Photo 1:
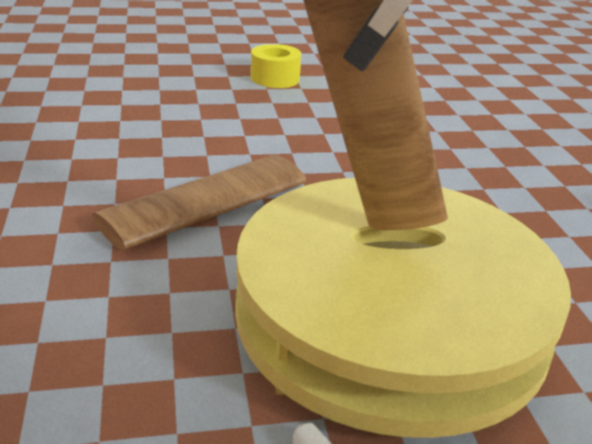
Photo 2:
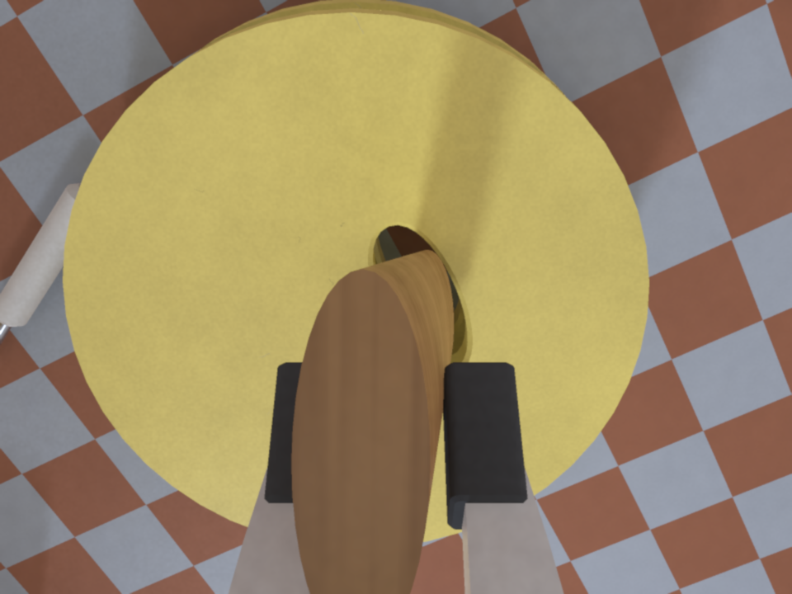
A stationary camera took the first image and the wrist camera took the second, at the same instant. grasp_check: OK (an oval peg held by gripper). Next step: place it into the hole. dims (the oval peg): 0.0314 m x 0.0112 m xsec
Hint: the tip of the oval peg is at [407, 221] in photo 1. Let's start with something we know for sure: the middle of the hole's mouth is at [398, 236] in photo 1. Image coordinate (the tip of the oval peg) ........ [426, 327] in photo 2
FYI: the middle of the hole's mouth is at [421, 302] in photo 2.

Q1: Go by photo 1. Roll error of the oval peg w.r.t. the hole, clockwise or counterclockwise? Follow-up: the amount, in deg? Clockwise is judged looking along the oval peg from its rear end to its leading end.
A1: 22 deg clockwise

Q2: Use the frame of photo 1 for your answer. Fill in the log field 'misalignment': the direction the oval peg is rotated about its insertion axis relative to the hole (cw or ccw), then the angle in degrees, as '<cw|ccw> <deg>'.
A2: cw 22

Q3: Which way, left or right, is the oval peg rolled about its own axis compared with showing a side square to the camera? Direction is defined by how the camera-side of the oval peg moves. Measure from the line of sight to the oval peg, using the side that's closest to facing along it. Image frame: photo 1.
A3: Left

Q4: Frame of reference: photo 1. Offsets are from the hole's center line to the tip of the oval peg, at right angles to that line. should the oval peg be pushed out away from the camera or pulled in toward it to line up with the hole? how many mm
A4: pulled in toward the camera, 1 mm

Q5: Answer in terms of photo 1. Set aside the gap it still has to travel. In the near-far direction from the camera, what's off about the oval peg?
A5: It's too far from the camera.

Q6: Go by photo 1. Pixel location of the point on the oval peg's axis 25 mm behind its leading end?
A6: [393, 165]

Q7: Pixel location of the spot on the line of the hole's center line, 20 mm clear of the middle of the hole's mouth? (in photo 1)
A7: [406, 192]

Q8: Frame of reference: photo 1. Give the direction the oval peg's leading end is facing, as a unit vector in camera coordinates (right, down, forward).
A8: [0.29, 0.82, 0.50]

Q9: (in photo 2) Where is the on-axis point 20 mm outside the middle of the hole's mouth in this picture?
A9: [424, 346]

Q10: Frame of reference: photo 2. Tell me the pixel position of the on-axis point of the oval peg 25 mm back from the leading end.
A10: [418, 342]

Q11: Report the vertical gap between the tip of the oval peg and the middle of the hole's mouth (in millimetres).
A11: 7

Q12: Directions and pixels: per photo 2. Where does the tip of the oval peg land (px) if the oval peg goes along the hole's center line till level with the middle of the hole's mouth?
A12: [424, 312]

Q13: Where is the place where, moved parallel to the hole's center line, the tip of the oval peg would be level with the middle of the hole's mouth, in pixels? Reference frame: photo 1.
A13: [404, 236]
